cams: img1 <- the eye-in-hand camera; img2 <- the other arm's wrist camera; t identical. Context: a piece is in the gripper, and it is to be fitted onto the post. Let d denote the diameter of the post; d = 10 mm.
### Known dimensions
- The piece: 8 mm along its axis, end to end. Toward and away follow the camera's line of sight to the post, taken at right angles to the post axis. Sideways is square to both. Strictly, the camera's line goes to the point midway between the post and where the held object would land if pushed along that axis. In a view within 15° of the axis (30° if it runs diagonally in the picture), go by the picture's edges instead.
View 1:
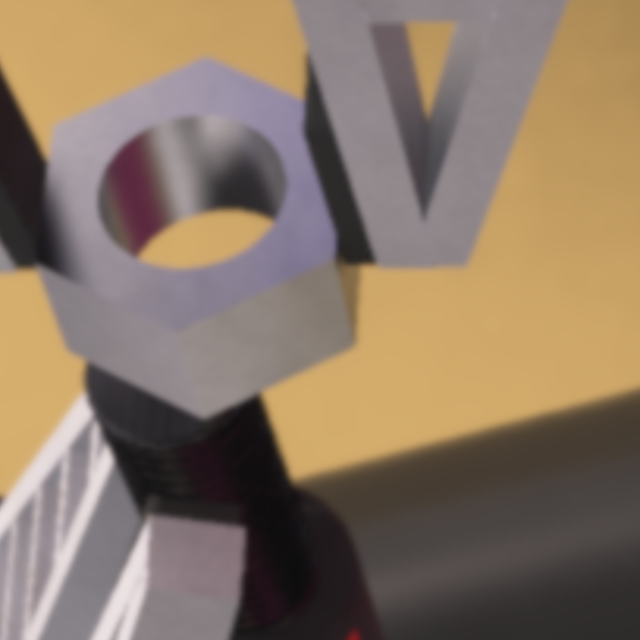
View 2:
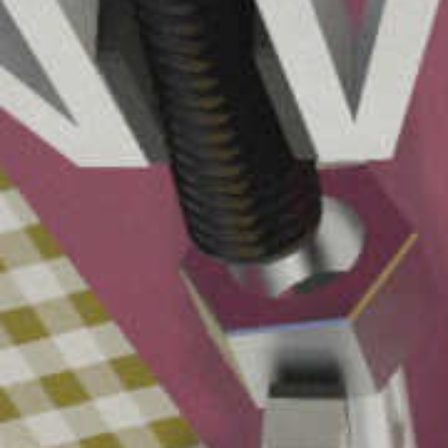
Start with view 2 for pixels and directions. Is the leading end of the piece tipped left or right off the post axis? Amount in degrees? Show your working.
Leading end at (296, 245)
10 mm back along its center line: (331, 333)
If it were straight, that would be at (315, 333)
The difference has a component of 15.4 px right
At about 13.08 px/mm, that's 15.4 / 13.08 = 1.2 mm
Its rear end leans asin(1.2 / 10) = 7° that way, so its leading end points left
=> 7 deg left

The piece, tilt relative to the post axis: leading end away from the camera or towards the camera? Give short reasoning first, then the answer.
Leading end at (296, 245)
10 mm back along its center line: (331, 333)
If it were straight, that would be at (315, 333)
The difference has a component of 3.8 px towards the camera
At about 9.79 px/mm, that's 3.8 / 9.79 = 0.4 mm
Its rear end leans asin(0.4 / 10) = 2° that way, so its leading end points away from the camera
=> Away

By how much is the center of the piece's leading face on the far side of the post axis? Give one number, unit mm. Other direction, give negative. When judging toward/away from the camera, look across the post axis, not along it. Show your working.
View 2: leading end at (296, 245), post at (255, 218)
View 1: leading end at (218, 284), post at (164, 369)
Let g be the gap along the axis, d the offset away from view 2's camera, and s the offset to the right in view 2
s ≈ 2.4 mm
In view 2 it looks 2.6 mm out along the axis: 0.7 g - 0.72 d + 0.01 s = 2.6
In view 1 it looks 4.6 mm across the axis (right is positive): 0.8 d + 0.61 s = 4.6
Solving: g = 7.7 mm, d = 3.9 mm
=> +3.9

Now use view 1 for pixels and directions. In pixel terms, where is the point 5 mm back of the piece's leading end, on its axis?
(203, 230)

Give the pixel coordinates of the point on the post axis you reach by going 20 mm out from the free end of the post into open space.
(94, 194)

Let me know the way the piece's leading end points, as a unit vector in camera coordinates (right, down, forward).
[0.06, 0.48, 0.88]

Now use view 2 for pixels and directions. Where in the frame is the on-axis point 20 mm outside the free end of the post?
(297, 397)

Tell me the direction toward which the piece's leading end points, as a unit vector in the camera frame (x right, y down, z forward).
[-0.16, -0.60, -0.79]

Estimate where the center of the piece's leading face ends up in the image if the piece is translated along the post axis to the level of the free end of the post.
(280, 173)

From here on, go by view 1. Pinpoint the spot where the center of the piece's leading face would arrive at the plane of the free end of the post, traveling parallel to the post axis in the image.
(241, 348)
